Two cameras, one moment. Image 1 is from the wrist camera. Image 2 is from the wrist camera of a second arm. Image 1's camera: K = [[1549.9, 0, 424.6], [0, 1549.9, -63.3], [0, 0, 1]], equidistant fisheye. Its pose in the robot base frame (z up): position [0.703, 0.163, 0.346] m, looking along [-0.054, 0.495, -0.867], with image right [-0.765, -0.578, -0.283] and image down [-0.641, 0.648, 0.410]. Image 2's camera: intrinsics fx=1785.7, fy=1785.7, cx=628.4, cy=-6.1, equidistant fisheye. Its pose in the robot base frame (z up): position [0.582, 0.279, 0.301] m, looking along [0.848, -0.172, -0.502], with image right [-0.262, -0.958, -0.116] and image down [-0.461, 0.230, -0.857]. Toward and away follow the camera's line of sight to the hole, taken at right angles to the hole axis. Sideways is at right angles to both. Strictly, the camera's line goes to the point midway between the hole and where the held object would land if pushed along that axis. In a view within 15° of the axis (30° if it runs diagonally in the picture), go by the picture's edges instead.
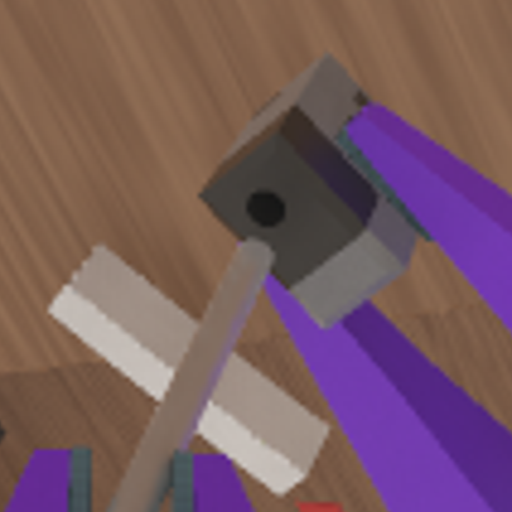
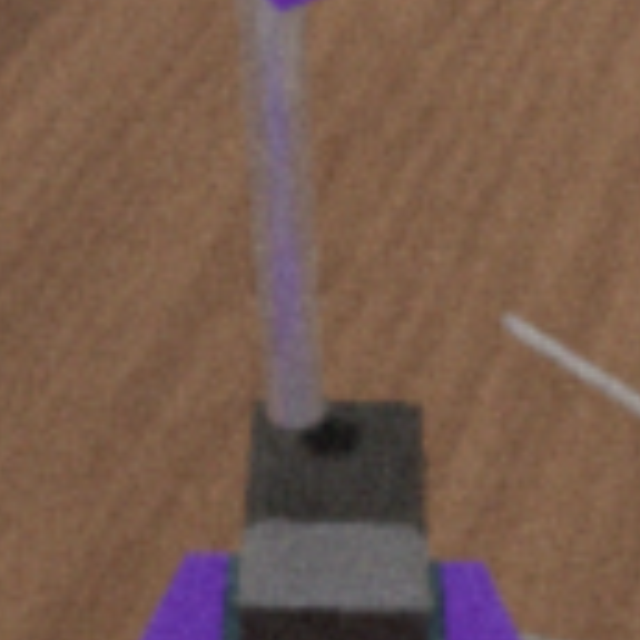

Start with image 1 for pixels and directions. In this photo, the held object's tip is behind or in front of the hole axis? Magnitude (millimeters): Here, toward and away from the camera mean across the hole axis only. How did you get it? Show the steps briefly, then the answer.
Image 1: tip at x=255, y=253, hole at x=265, y=209
Image 2: tip at x=295, y=412, hole at x=330, y=437
Let g be the gap along the axis, d the offset away from image 1's camera, and s the offset to the right in image 1
s ≈ 1.5 mm
In image 1 it looks 5.2 mm out along the axis: 0.47 g + 0.88 d - 0.01 s = 5.2
In image 2 it looks 1.8 mm out along the axis: 0.75 g - 0.22 d - 0.62 s = 1.8
Solving: g = 4.6 mm, d = 3.4 mm
Answer: 3.4 mm behind
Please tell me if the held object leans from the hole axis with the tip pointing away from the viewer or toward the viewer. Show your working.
Tip at x=255, y=253
30 mm back along its center line: x=186, y=399
If it were straight, that would be at x=185, y=379
The difference has a component of 17.1 px away from the viewer
At about 7.89 px/mm, that's 17.1 / 7.89 = 2.2 mm
Its rear end leans asin(2.2 / 30) = 4° that way, so its tip points toward the viewer
Answer: toward
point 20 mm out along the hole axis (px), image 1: x=223, y=283
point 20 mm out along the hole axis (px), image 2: x=336, y=230
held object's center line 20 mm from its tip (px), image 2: x=281, y=203
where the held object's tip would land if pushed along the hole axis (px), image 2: x=295, y=458
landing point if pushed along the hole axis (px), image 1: x=264, y=236
